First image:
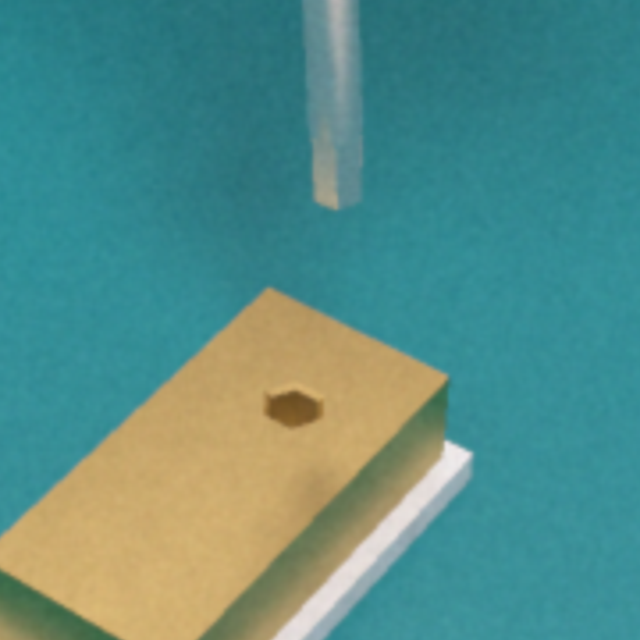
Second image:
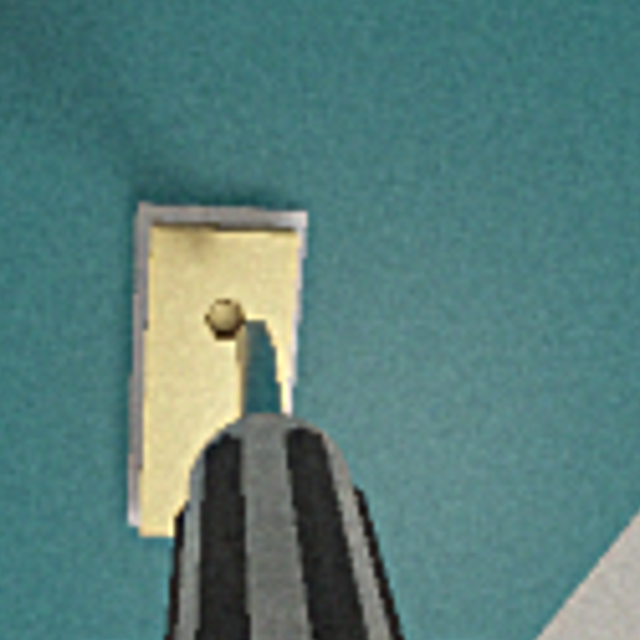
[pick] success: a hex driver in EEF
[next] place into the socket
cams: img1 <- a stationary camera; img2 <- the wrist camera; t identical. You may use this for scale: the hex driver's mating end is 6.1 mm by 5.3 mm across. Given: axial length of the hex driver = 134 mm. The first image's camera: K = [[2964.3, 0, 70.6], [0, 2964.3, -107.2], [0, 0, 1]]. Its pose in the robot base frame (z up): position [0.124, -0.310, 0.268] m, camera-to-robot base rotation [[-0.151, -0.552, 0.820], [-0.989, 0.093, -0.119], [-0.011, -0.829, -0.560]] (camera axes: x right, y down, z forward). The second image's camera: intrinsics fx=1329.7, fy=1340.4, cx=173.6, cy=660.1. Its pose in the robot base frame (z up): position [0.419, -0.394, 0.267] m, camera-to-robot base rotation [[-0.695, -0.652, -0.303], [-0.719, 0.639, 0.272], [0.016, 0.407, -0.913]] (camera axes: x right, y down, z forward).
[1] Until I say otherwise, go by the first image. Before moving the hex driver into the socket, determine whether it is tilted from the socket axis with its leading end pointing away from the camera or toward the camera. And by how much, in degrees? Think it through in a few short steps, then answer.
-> If it were straight, the hex driver would be seen about 50° from end-on
It's seen about 49° from end-on
Its tail end leans 50 - 49 = 1° toward the camera, so its leading end points away from the camera
Final answer: away, 1 degree

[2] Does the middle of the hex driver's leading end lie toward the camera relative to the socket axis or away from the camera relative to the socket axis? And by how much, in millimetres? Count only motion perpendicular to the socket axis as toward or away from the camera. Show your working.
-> Leading end at x=338, y=195, socket at x=293, y=405
Gap along the axis ≈ 32.0 mm
Pushed straight in, it lands at x=327, y=400
Its miss has a component of 7.2 px away from the camera
Scale that way ≈ 5.83 px/mm
Offset = 7.2 / 5.83 = 1.2 mm
Final answer: away, 1.2 mm

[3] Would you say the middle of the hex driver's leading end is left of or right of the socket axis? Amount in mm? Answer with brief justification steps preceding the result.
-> Leading end at x=338, y=195, socket at x=293, y=405
Gap along the axis ≈ 32.0 mm
Pushed straight in, it lands at x=327, y=400
Its miss has a component of 33.6 px right
Scale that way ≈ 8.36 px/mm
Offset = 33.6 / 8.36 = 4.0 mm
Final answer: right, 4.0 mm

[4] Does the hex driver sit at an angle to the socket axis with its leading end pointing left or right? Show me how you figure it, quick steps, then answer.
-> Leading end at x=338, y=195
20 mm back along its center line: x=332, y=57
If it were straight, that would be at x=345, y=55
The difference has a component of 12.5 px left
At about 9.1 px/mm, that's 12.5 / 9.1 = 1.4 mm
Its tail end leans asin(1.4 / 20) = 4° that way, so its leading end points right
Final answer: right
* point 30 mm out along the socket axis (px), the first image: x=302, y=213
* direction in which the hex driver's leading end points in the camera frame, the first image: [0.08, 0.82, 0.57]
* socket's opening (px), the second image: x=226, y=320
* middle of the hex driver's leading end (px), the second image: x=254, y=335
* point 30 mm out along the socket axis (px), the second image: x=235, y=352
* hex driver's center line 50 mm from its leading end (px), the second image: x=263, y=430
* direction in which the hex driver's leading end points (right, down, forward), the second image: [0.03, -0.46, 0.89]
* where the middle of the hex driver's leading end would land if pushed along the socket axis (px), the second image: x=242, y=303
